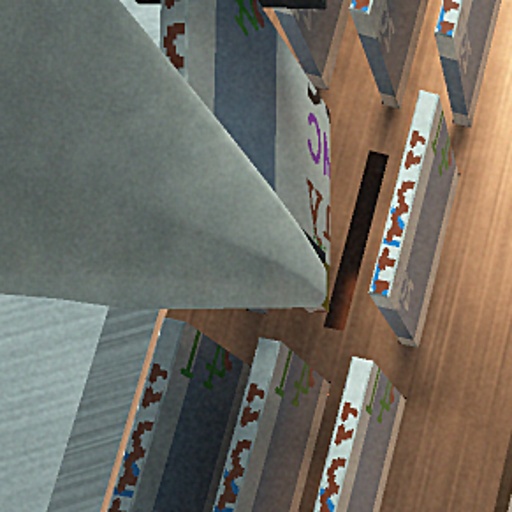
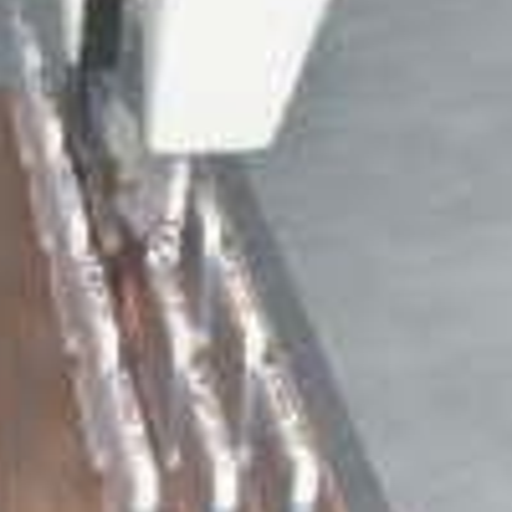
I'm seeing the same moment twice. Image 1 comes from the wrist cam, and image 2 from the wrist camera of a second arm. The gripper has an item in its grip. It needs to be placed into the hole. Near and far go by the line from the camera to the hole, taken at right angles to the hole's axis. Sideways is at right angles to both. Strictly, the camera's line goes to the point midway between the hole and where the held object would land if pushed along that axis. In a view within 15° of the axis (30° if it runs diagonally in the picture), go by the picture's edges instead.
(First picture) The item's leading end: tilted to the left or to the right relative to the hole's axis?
right
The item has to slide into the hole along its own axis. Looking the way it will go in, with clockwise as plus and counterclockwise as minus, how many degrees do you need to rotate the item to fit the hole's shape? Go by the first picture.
+13°
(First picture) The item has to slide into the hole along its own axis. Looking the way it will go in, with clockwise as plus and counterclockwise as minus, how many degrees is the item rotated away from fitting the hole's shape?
-13°
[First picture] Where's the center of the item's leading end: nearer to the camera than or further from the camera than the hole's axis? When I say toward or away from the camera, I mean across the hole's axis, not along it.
nearer
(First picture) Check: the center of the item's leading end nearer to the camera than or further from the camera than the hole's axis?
nearer
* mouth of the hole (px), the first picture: (356, 239)
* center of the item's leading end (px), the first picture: (320, 211)
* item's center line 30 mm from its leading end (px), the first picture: (186, 54)
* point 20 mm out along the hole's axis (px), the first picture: (313, 166)
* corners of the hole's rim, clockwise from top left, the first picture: (369, 150), (388, 155), (343, 331), (323, 326)
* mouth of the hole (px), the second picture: (129, 308)
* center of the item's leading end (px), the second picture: (137, 227)
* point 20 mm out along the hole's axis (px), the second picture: (134, 181)
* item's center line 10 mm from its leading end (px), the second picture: (145, 162)
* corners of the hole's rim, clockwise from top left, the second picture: (109, 270), (126, 269), (149, 349), (132, 349)
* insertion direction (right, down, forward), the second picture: [-0.04, 0.79, 0.61]
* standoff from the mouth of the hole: 12 mm
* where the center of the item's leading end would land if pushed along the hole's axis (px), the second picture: (133, 302)
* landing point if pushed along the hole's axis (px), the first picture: (345, 250)
